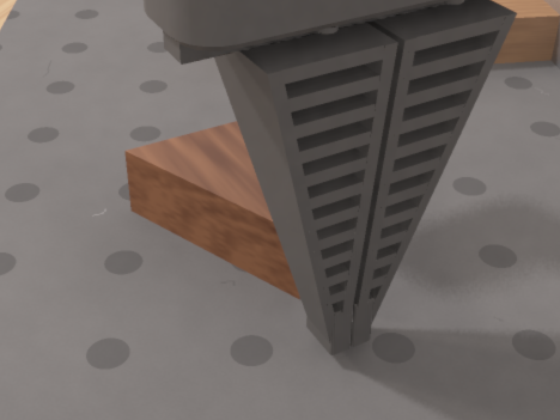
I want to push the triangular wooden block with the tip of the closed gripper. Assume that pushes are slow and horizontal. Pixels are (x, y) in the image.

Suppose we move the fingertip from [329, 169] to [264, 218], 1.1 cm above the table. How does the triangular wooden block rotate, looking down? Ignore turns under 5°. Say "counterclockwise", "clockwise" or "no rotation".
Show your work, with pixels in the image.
In the image, it goes mostly left.
The center of mass is at [231, 192].
The push's line passes below the center of mass.
Pushing left, below the center of mass, turns it clockwise.
Answer: clockwise
